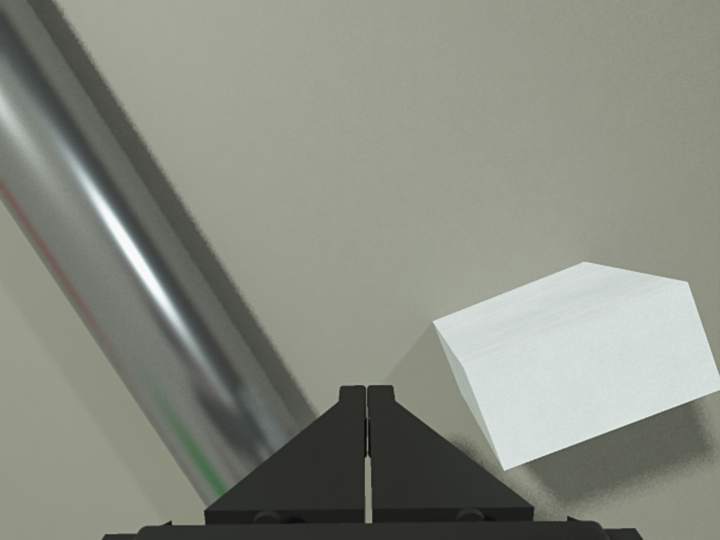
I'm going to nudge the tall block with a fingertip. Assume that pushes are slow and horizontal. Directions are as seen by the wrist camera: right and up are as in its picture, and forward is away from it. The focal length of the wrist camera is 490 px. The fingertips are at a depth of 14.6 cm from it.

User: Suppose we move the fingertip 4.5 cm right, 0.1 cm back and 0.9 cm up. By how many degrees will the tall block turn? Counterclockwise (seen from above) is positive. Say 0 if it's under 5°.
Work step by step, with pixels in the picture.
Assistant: The push goes from (366, 403) to (518, 375).
In the picture, it goes mostly right.
The center of mass is at (551, 348). Projected to the push's height, it's at (574, 364).
The push's line passes through the center of mass.
Pushing right, through the center of mass, slides it with almost no turn.
Answer: 0
